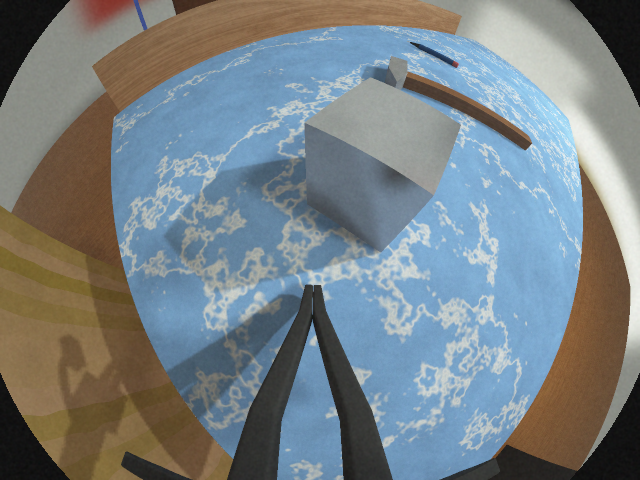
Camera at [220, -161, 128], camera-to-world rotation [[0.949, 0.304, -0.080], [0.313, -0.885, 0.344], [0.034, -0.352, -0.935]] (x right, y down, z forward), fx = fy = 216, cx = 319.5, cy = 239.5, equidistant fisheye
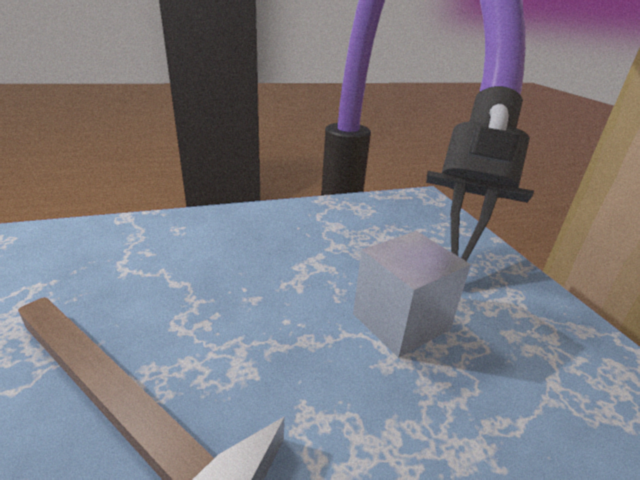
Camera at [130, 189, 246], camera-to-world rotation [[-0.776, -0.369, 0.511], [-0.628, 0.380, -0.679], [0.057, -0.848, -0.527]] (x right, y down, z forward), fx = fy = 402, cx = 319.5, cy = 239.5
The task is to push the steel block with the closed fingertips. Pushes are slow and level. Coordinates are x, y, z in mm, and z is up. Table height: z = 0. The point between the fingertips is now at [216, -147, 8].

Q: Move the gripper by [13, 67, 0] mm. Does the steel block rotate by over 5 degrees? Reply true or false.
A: false

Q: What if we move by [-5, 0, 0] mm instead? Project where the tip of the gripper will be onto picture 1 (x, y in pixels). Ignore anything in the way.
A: [304, 288]
